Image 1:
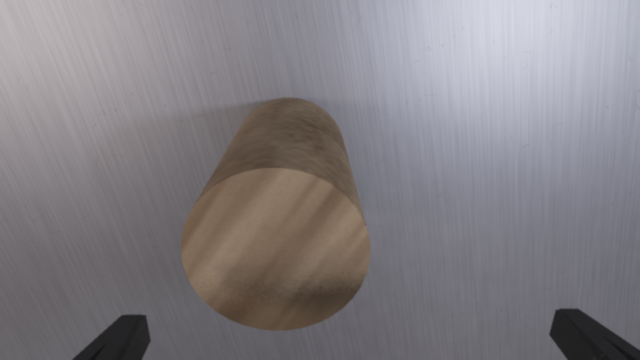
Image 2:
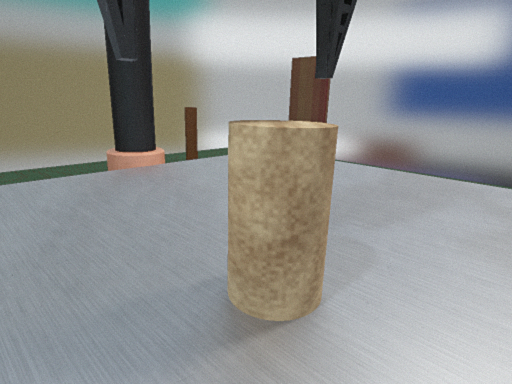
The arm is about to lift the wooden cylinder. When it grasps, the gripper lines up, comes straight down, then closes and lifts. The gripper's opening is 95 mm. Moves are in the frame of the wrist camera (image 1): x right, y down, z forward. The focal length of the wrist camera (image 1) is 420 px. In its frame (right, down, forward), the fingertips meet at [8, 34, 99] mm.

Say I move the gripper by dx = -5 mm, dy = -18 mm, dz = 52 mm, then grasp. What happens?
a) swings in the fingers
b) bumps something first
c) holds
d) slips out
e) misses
c

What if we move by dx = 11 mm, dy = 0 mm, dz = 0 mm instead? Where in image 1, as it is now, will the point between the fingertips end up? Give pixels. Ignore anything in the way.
[400, 324]
